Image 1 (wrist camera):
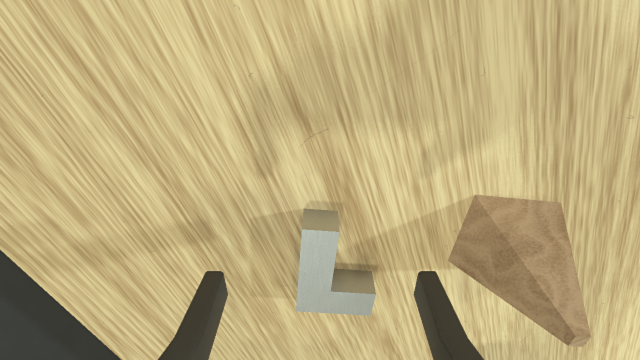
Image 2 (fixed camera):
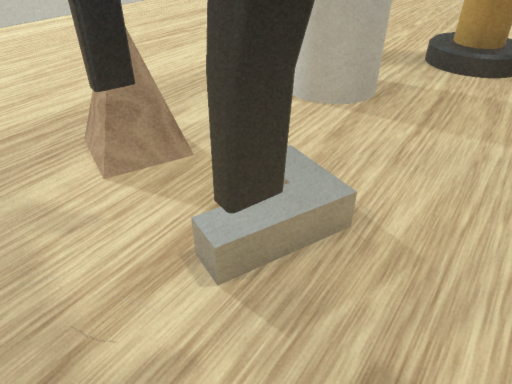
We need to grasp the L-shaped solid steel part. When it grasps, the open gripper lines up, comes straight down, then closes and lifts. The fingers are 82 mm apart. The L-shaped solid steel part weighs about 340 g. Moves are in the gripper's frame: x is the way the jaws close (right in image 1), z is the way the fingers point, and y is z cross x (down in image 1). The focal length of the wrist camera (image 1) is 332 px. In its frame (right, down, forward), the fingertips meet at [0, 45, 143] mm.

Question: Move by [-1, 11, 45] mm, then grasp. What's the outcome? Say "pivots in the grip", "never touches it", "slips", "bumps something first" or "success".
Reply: never touches it

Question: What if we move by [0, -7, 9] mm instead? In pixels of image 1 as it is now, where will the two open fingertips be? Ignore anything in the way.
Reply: [228, 258] and [413, 258]

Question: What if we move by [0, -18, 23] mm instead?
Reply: [232, 218] and [408, 218]
